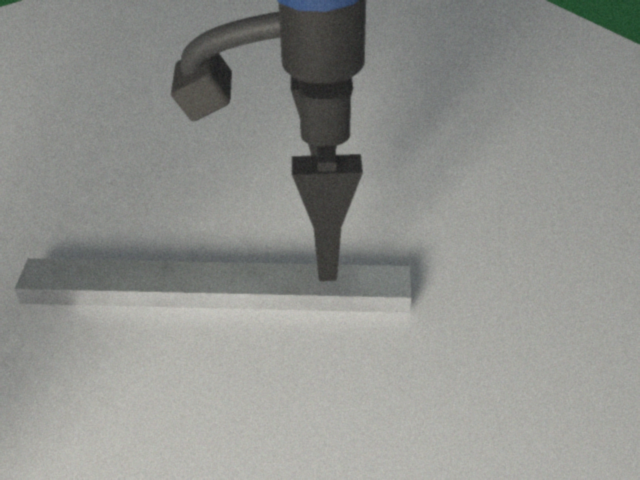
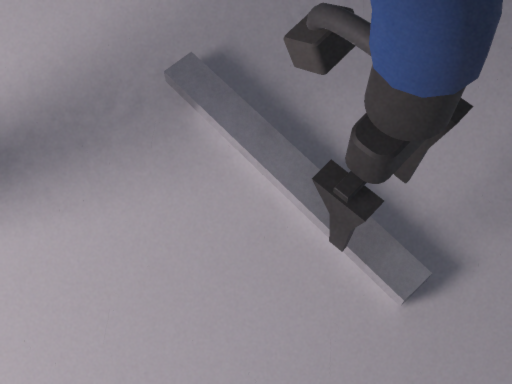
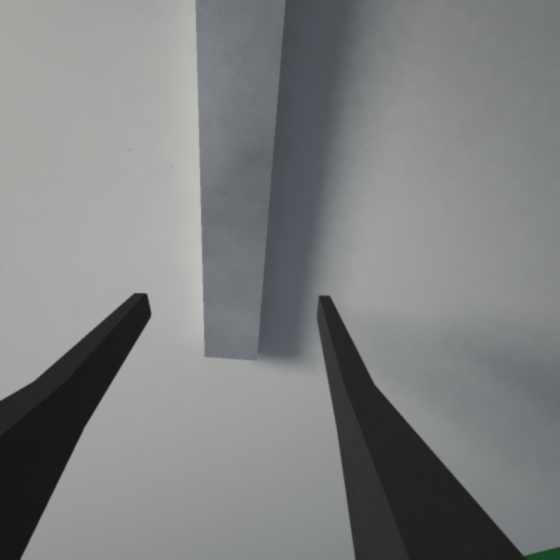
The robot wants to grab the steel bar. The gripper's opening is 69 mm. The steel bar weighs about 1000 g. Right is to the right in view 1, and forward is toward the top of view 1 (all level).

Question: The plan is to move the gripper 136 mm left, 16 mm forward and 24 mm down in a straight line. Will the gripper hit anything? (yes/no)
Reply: no
